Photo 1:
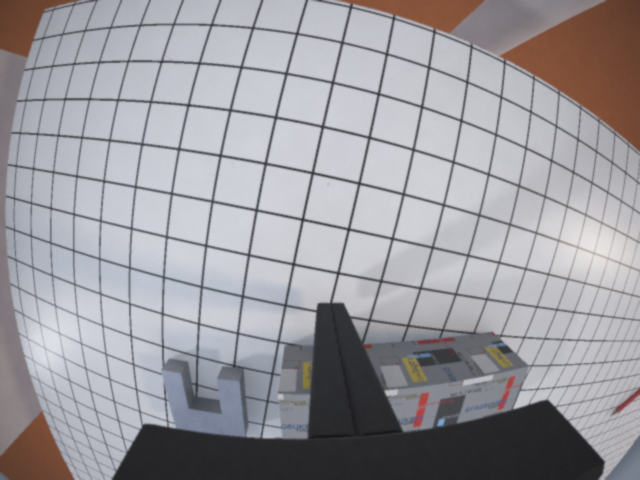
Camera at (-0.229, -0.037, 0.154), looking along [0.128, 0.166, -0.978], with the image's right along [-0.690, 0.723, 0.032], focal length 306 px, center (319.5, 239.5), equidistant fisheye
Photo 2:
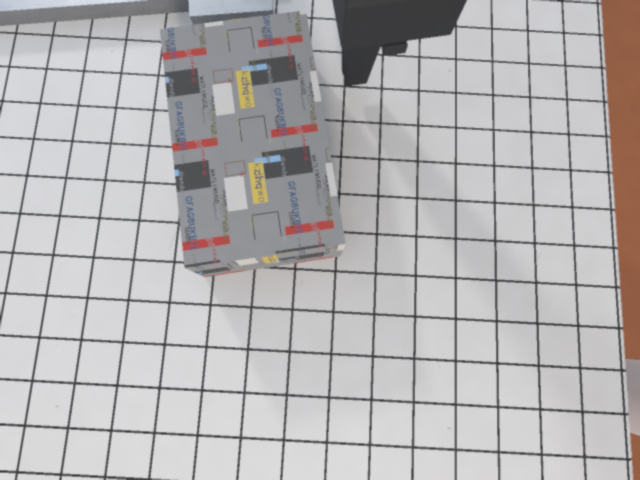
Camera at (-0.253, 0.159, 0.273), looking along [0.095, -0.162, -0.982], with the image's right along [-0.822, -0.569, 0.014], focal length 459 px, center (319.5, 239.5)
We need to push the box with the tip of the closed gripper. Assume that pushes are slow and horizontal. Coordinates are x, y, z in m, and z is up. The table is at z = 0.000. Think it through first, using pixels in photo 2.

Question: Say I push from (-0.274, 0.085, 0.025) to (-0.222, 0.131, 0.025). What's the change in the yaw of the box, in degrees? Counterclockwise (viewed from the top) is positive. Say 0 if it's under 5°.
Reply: Center of mass: (253, 147)
Path: (420, 238) to (295, 252)
Looking along the push, its line passes 0.064 m left of the center of mass.
Pushing on the left turns it clockwise.
Answer: -18
